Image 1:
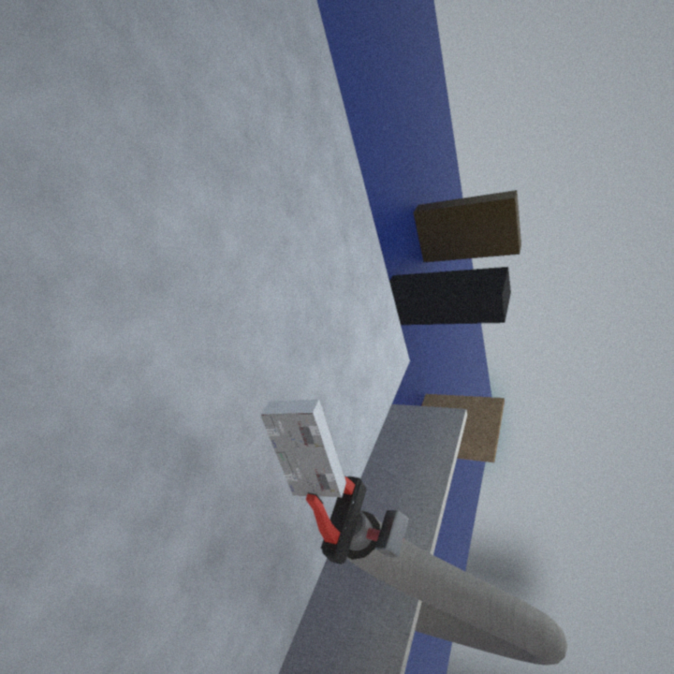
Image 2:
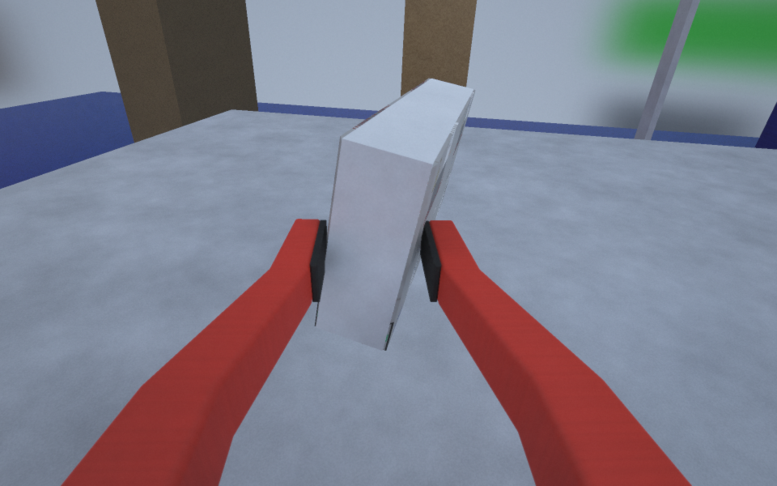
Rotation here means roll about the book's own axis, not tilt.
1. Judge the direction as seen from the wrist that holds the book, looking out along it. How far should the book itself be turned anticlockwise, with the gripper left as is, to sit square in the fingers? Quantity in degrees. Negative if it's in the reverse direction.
9.7
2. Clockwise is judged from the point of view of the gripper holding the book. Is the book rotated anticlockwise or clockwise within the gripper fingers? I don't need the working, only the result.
Clockwise
